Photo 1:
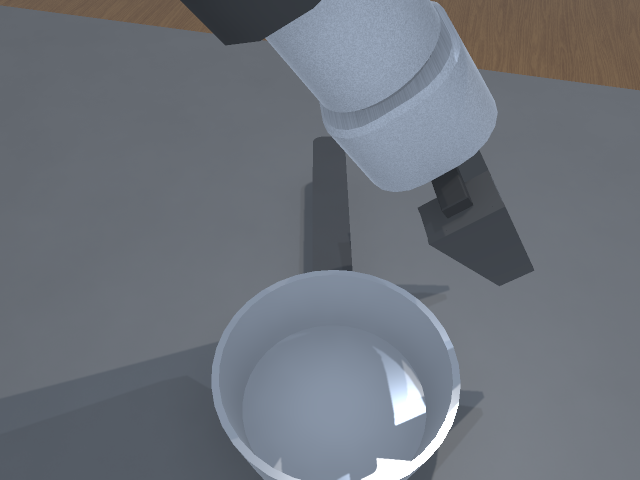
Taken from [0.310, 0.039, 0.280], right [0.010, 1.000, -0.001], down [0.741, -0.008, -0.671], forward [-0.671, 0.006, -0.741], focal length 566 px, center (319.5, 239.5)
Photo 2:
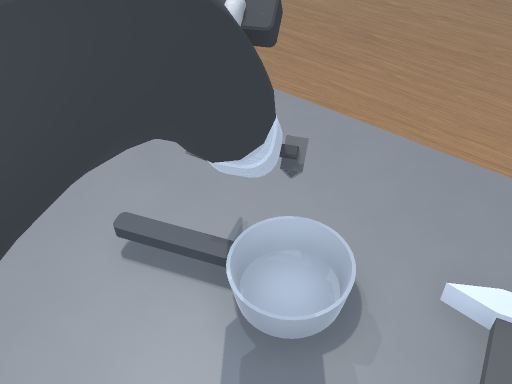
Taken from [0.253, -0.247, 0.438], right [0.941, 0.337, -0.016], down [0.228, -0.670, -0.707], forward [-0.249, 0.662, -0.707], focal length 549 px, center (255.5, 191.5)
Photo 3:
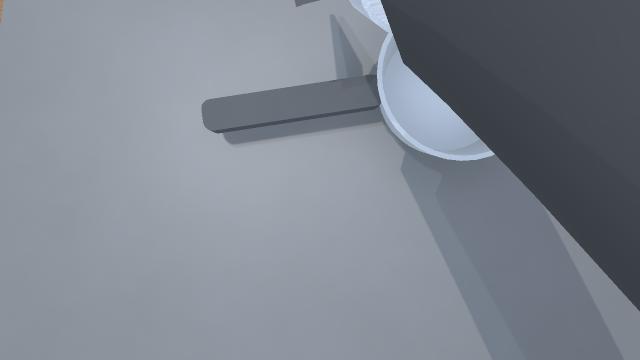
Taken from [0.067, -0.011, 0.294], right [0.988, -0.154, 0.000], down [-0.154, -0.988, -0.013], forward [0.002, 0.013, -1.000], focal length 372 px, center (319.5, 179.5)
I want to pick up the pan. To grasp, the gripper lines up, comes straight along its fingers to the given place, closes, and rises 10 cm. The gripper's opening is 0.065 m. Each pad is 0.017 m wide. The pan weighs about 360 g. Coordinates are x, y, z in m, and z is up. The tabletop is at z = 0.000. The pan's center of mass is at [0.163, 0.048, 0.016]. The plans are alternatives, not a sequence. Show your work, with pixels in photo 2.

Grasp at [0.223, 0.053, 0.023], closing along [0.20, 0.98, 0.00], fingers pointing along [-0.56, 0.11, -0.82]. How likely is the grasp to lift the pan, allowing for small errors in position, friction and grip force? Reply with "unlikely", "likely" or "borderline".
Open fingertips: [327, 312] and [357, 261]
Their height above the table: 0.023 m
Way in: a finger hits the pan at [337, 304].
Answer: unlikely

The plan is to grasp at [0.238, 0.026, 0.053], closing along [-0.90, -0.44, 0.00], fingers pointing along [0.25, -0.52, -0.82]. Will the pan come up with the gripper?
Open fingertips: [317, 298] and [394, 290]
Their height above the table: 0.053 m
Way in: clear.
Between the pads: nothing. They close 0.008 m short of it.
Answer: No
